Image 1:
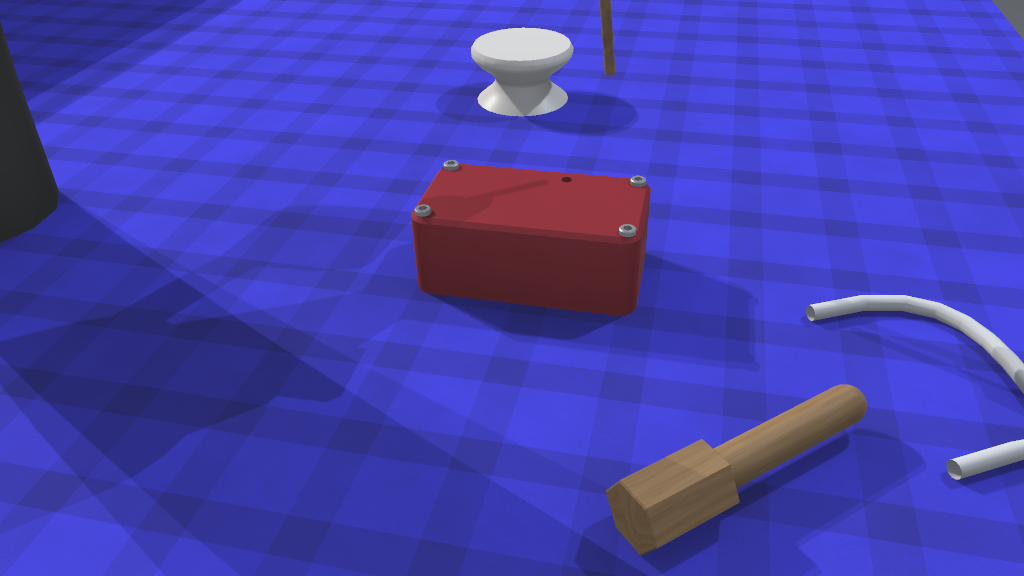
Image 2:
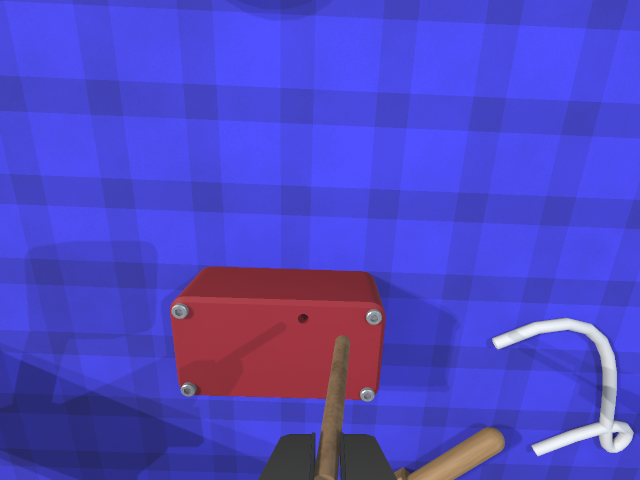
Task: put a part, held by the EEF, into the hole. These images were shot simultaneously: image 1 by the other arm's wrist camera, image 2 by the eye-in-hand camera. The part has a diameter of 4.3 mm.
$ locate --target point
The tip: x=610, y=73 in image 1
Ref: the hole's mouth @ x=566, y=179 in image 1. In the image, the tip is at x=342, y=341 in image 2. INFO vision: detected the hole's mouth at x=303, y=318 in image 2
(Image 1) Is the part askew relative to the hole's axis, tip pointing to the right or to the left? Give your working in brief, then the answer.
Tip at x=610, y=73
20 mm back along its center line: x=606, y=23
If it were straight, that would be at x=612, y=23
The difference has a component of 5.9 px to the left
At about 2.59 px/mm, that's 5.9 / 2.59 = 2.3 mm
Its rear end leans asin(2.3 / 20) = 7° that way, so its tip points to the right
Final answer: right
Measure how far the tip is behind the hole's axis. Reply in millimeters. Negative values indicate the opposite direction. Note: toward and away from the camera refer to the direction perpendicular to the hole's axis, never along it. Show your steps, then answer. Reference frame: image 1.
Image 1: tip at x=610, y=73, hole at x=566, y=179
Image 2: tip at x=342, y=341, hole at x=303, y=318
Let g be the gap along the axis, d the offset away from image 1's camera, and s the offset to the right in image 1
s ≈ 16.2 mm
In image 1 it looks 42.5 mm out along the axis: 0.88 g + 0.47 d - 0.01 s = 42.5
In image 2 it looks 5.1 mm out along the axis: 0.51 g - 0.84 d - 0.2 s = 5.1
Solving: g = 40.6 mm, d = 14.7 mm
Final answer: 14.7
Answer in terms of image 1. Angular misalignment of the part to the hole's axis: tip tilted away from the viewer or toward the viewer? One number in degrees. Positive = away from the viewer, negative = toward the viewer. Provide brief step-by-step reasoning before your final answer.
If it were straight, the part would be seen about 69° from end-on
It's seen about 70° from end-on
Its rear end leans 70 - 69 = 1° away from the viewer, so its tip points toward the viewer
Final answer: -1
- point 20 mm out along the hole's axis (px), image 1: x=567, y=135
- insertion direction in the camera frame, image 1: [0.02, 0.81, 0.58]
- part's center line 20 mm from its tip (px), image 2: x=336, y=390
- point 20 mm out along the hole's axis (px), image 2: x=299, y=347
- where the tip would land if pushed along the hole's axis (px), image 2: x=338, y=283
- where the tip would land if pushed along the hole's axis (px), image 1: x=605, y=164
